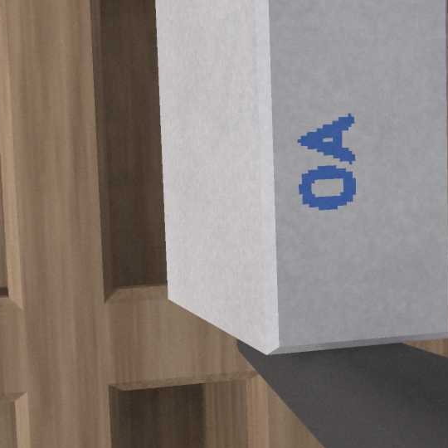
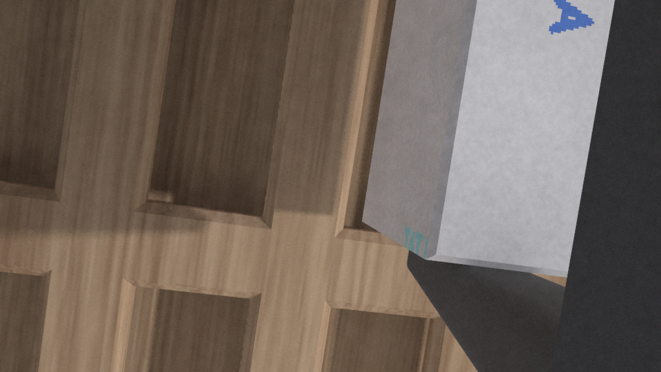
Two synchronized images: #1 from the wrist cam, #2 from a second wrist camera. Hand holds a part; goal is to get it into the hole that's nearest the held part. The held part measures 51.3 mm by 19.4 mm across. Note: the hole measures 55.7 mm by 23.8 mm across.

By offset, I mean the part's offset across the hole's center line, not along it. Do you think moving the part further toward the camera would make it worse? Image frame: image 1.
No

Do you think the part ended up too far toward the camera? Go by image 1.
No

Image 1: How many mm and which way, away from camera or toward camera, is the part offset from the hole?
2.0 mm away from the camera.

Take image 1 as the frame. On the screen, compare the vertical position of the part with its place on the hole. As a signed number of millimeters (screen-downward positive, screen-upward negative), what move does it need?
-2.2 mm
